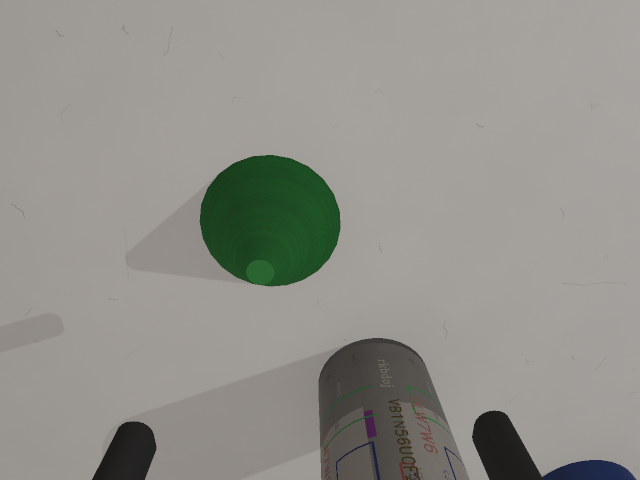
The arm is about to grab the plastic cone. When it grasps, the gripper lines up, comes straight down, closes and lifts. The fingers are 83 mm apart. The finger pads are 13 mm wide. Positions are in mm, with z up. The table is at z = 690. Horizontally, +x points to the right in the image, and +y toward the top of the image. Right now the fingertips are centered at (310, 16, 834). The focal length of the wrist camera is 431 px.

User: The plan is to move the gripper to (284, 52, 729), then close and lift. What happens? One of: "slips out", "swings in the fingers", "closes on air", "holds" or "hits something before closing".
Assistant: closes on air
